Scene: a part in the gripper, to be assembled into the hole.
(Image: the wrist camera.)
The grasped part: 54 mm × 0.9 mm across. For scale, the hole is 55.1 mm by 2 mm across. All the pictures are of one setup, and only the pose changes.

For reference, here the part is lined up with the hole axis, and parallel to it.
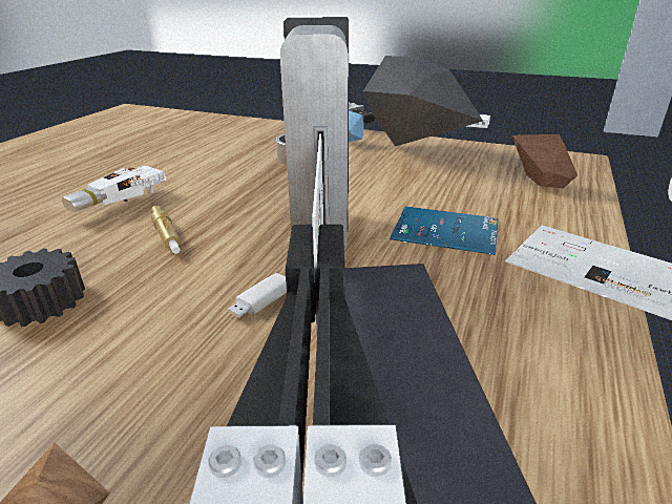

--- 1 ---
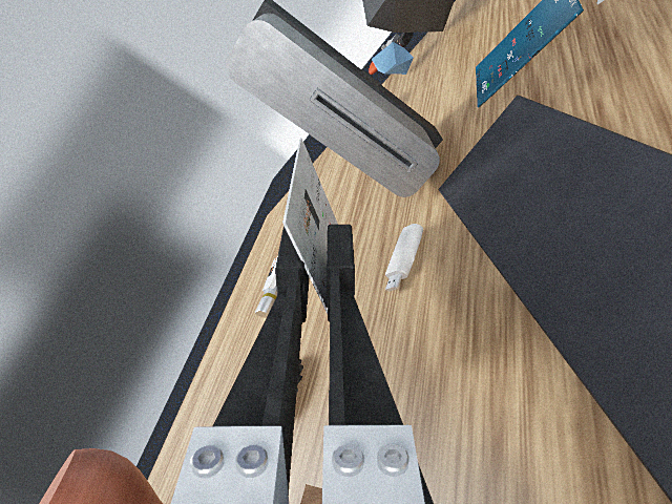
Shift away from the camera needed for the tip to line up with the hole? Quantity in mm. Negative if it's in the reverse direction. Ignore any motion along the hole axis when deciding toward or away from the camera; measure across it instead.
-25.3
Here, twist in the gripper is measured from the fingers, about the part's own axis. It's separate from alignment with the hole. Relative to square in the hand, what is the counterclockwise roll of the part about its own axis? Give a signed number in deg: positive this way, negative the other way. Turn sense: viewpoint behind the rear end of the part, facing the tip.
+20
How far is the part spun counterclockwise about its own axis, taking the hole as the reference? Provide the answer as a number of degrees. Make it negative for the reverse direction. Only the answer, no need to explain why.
-33
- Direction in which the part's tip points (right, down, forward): [0.00, -0.51, 0.86]
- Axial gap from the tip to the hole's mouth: 2.7 mm

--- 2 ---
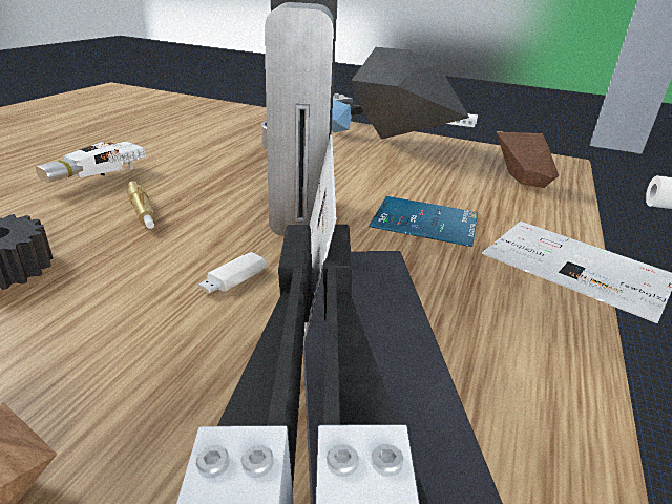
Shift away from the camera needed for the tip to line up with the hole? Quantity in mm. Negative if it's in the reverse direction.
-8.2
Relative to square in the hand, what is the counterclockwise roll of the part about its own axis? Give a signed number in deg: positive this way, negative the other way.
-14
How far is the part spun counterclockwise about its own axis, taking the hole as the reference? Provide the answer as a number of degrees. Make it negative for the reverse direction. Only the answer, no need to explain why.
-10
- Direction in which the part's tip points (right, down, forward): [-0.02, -0.51, 0.86]
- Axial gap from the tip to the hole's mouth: 2.9 mm

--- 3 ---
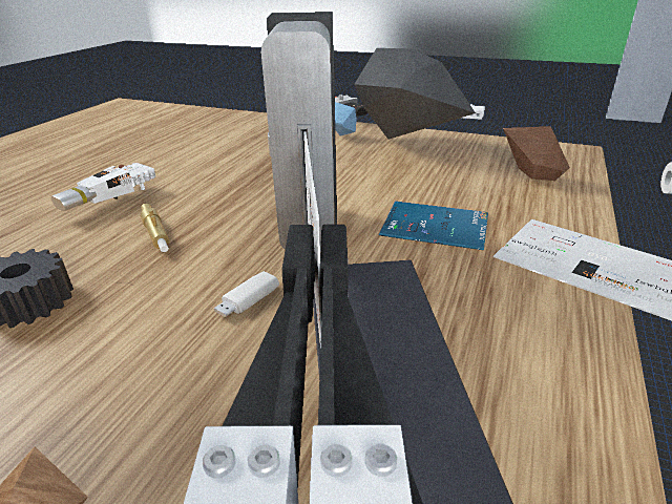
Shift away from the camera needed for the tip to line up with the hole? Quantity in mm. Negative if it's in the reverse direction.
+0.3
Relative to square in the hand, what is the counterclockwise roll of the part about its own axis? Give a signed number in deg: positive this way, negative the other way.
0
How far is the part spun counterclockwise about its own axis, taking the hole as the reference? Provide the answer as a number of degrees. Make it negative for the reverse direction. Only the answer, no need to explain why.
-1
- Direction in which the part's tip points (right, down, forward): [-0.10, -0.53, 0.84]
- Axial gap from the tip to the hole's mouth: 0.7 mm

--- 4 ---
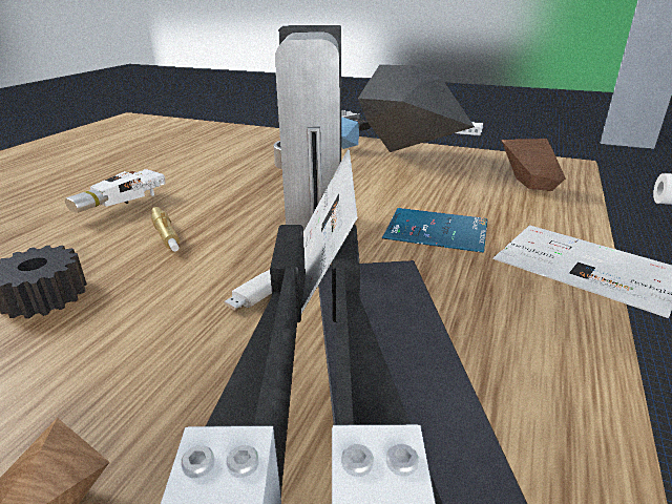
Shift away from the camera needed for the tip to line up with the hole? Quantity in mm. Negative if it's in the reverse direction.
-1.6
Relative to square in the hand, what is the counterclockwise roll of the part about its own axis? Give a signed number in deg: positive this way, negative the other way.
-28
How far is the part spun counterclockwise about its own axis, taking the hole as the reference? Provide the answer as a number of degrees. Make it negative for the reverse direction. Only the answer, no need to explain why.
-28
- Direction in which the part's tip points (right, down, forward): [0.00, -0.44, 0.90]
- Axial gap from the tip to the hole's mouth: 10.2 mm

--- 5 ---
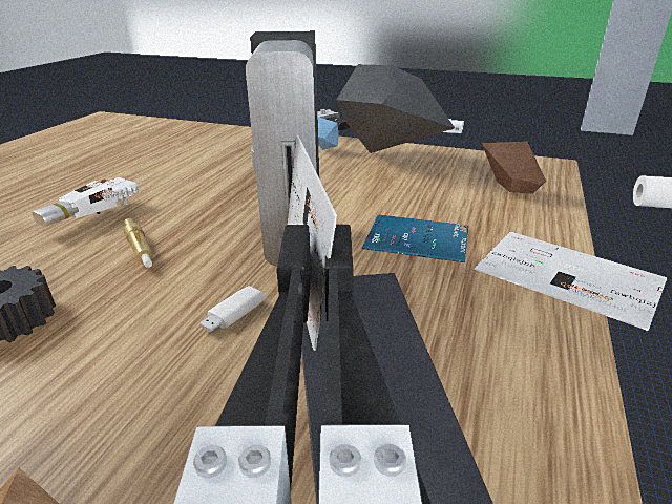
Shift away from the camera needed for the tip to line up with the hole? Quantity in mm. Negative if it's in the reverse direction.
+6.4
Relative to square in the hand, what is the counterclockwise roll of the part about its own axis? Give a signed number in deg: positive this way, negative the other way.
-9
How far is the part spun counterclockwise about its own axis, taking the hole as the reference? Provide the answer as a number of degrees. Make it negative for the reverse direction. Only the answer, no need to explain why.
-9
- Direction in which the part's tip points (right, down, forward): [-0.21, -0.50, 0.84]
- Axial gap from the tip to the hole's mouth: 0.9 mm

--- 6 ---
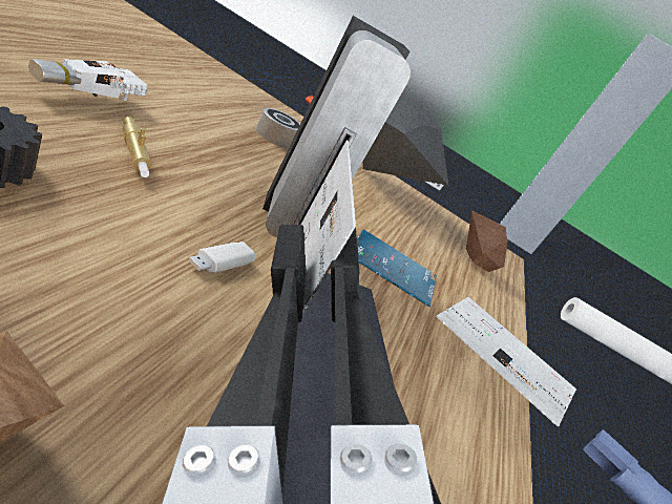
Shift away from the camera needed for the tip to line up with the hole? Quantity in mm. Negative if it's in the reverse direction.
-0.3
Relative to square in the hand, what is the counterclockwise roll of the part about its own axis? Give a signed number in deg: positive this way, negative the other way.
-28
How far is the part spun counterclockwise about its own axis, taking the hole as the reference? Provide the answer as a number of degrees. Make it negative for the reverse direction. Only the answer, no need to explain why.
0
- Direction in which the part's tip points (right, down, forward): [0.00, -0.51, 0.86]
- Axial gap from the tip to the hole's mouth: 4.8 mm

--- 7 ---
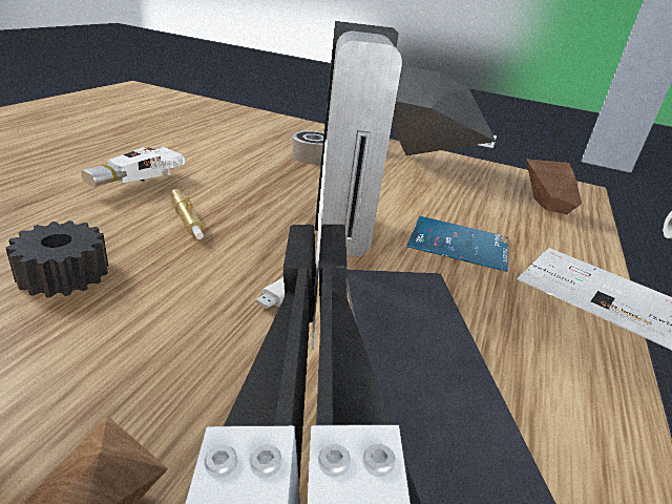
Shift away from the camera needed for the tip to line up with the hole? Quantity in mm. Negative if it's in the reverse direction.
+1.2
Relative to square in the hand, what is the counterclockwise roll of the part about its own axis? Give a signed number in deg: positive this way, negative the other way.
-5
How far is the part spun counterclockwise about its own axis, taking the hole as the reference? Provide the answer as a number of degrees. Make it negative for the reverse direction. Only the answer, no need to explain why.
+2
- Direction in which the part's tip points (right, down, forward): [0.00, -0.47, 0.88]
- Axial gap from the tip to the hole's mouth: 5.7 mm
